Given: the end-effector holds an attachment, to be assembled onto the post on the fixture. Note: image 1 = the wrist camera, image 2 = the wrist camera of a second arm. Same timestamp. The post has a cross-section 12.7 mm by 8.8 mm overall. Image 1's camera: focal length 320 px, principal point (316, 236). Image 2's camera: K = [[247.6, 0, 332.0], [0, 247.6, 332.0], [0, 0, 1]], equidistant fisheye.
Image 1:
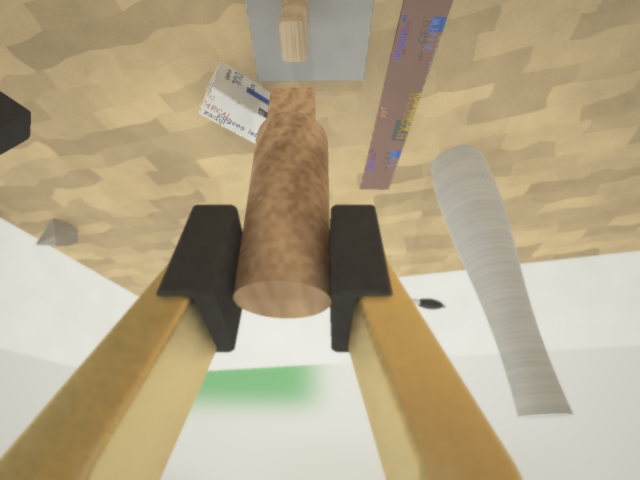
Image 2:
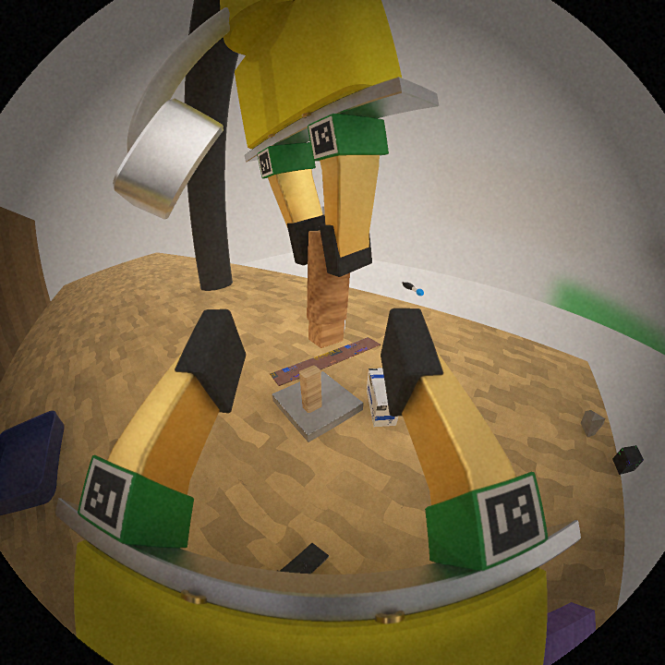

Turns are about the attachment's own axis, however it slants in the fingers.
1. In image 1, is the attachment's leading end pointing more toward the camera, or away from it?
away
